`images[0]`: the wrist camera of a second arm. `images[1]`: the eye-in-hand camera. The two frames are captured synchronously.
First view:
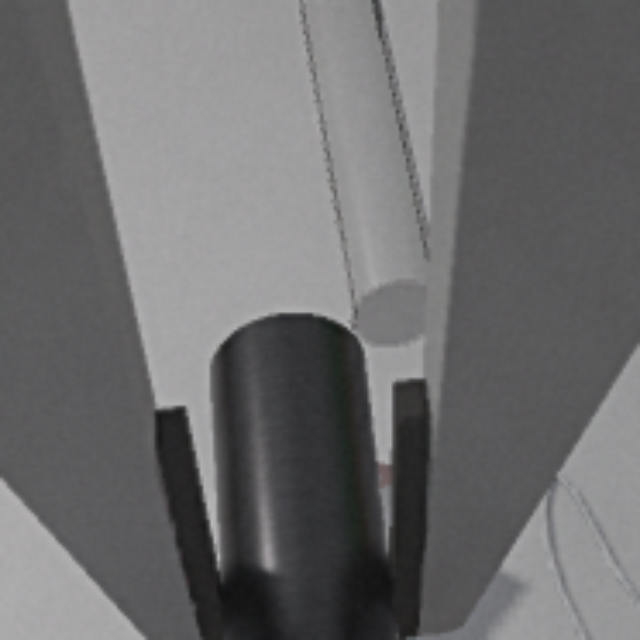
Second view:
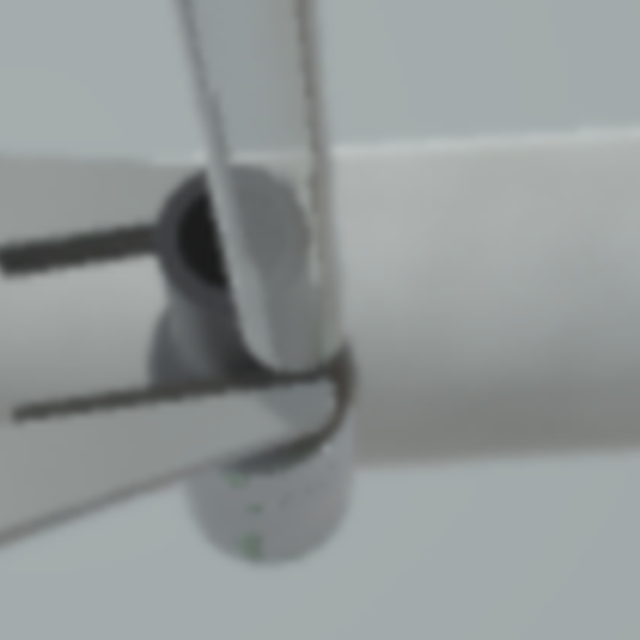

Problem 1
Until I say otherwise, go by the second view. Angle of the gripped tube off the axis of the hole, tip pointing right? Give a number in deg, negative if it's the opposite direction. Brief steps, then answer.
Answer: Tip at x=294, y=320
50 mm back along its center line: x=263, y=119
If it were straight, that would be at x=282, y=146
The difference has a component of 16.3 px left
At about 13.62 px/mm, that's 16.3 / 13.62 = 1.2 mm
Its tail end leans asin(1.2 / 50) = 1° that way, so its tip points right
So: 1
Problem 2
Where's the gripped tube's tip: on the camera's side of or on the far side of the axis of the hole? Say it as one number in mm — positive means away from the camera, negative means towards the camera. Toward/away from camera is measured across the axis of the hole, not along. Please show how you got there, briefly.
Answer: The second view: tip at x=294, y=320, hole at x=231, y=236
The first view: tip at x=397, y=314, hole at x=287, y=367
Let g be the gap along the axis, d the offset away from the second view's camera, and s the offset to the right in the second view
s ≈ 5.1 mm
In the second view it looks -8.5 mm out along the axis: 0.29 g + 0.96 d - 0.03 s = -8.5
In the first view it looks 4.0 mm out along the axis: 0.74 g - 0.02 d - 0.67 s = 4.0
Solving: g = 9.7 mm, d = -11.6 mm
So: -11.6
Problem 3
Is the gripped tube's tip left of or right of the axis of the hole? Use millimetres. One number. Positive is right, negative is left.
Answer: 5.1
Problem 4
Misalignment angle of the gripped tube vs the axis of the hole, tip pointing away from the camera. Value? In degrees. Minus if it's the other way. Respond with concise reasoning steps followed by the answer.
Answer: Tip at x=294, y=320
50 mm back along its center line: x=263, y=119
If it were straight, that would be at x=282, y=146
The difference has a component of 29.9 px away from the camera
At about 12.79 px/mm, that's 29.9 / 12.79 = 2.3 mm
Its tail end leans asin(2.3 / 50) = 3° that way, so its tip points towards the camera
So: -3
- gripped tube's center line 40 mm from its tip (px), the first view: x=345, y=45
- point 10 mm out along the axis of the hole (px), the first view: x=280, y=291
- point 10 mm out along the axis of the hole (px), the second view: x=227, y=206
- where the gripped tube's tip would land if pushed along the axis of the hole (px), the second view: x=296, y=345
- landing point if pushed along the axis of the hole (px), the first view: x=406, y=386
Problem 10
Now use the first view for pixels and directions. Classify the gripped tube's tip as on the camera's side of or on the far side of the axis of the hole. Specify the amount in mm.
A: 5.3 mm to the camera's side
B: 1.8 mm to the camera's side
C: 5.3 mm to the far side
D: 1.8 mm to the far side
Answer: C
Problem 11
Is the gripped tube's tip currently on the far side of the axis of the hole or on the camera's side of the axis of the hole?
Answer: far side
